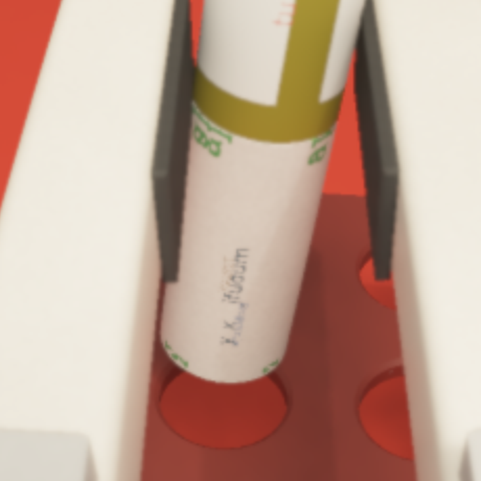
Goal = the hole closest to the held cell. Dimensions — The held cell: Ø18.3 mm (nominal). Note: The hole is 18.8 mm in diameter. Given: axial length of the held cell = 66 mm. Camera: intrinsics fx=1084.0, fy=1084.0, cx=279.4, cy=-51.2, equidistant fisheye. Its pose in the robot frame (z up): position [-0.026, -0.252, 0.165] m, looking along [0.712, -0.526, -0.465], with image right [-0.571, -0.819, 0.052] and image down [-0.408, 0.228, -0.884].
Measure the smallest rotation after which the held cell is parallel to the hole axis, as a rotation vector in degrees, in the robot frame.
[-6, 1, 0]

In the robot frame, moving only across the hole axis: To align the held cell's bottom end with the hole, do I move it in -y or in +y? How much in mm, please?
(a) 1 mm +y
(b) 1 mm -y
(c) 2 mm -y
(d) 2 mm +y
d

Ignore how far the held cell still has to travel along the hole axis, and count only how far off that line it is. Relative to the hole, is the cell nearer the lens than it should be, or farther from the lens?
Farther

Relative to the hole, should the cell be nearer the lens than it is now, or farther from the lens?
Nearer

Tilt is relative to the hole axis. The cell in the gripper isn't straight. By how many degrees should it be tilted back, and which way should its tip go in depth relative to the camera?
2°, tip away from the camera

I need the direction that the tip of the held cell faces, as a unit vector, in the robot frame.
[0.03, 0.11, -0.99]

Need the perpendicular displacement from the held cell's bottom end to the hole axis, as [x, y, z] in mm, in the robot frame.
[-4.1, 2.4, 0.0]

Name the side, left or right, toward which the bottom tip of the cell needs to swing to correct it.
right

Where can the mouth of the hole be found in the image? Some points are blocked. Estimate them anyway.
(223, 394)

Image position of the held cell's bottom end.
(223, 337)

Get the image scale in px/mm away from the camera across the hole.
5.2

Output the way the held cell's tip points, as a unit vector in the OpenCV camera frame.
[-0.15, 0.89, 0.42]

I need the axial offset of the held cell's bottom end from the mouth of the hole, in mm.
8 mm

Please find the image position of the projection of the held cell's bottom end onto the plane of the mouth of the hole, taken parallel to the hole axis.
(222, 370)

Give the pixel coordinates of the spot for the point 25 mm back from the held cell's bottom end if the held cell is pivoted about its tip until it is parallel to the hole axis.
(227, 210)

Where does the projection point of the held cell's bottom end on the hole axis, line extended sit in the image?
(224, 361)
